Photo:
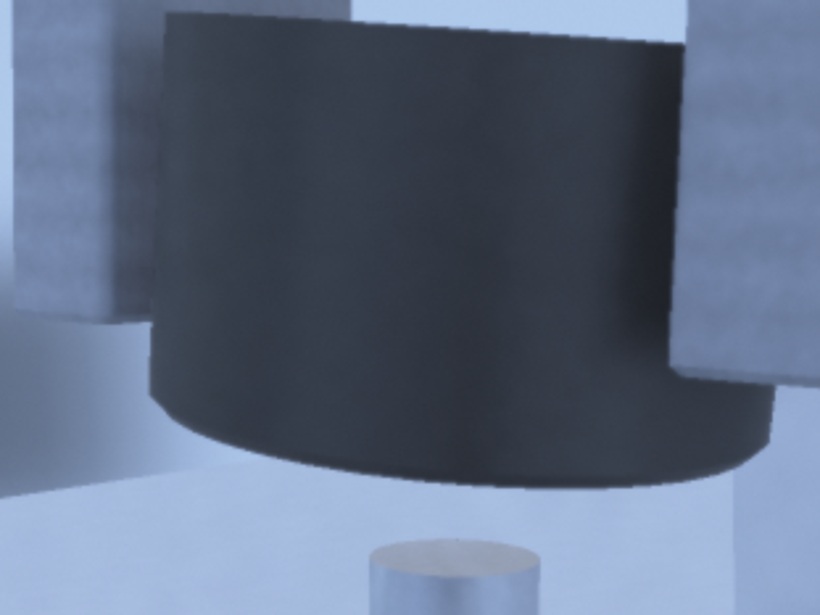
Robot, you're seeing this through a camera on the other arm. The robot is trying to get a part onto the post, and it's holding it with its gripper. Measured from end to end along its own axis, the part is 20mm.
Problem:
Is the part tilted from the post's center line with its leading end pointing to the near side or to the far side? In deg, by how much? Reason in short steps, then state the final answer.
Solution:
If it were straight, the part would be seen about 82° from end-on
It's seen about 79° from end-on
Its tail end leans 82 - 79 = 3° to the near side, so its leading end points to the far side
=> far side, 3°

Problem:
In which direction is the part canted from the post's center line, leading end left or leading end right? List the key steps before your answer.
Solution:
Leading end at (454, 418)
10 mm back along its center line: (470, 230)
If it were straight, that would be at (457, 228)
The difference has a component of 12.7 px right
At about 19.2 px/mm, that's 12.7 / 19.2 = 0.7 mm
Its tail end leans asin(0.7 / 10) = 4° that way, so its leading end points left
=> left
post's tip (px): (454, 557)
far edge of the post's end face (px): (454, 539)
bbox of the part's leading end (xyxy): [147, 362, 768, 493]
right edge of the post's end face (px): (540, 558)
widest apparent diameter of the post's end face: 170 px
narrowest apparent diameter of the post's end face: 38 px
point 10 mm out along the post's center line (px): (457, 373)
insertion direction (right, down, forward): [0.00, 0.98, 0.18]
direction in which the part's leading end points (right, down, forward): [-0.06, 0.97, 0.23]
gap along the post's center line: 7.6 mm
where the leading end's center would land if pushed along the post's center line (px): (452, 557)
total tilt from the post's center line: 5°
